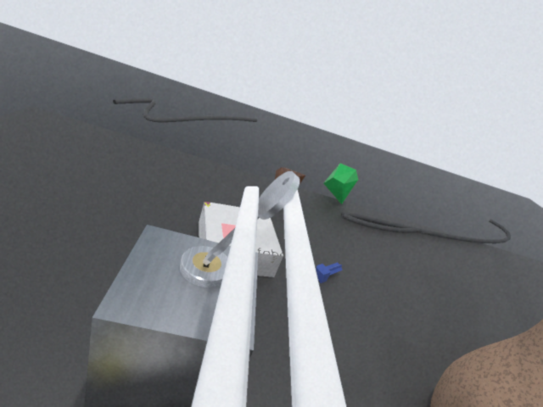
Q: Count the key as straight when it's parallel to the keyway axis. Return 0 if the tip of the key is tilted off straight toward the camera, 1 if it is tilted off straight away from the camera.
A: 0
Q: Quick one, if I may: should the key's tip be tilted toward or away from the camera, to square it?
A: Away
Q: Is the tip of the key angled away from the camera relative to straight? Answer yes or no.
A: no
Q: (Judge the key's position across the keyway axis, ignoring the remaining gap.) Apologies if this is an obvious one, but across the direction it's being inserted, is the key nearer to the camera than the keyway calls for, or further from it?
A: nearer
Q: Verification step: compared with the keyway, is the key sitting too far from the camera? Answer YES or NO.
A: NO
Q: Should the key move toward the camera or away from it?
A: away
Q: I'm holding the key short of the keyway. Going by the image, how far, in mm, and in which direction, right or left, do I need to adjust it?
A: 0.8 mm, right
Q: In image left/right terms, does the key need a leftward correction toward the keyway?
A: No
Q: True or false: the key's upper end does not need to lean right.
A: true
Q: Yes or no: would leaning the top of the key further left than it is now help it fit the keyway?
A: yes
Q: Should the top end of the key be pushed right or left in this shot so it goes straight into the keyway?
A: Left.
